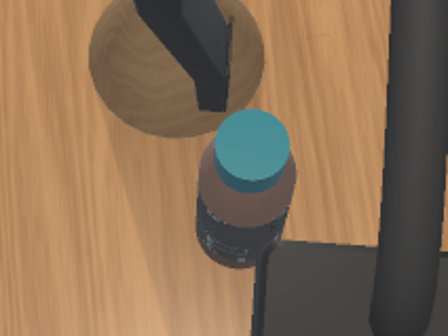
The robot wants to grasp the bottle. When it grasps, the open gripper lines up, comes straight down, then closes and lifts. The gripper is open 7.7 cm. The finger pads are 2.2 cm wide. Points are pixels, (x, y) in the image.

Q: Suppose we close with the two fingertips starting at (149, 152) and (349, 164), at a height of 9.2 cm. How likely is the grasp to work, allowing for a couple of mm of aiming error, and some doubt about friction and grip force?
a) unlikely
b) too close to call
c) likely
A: c
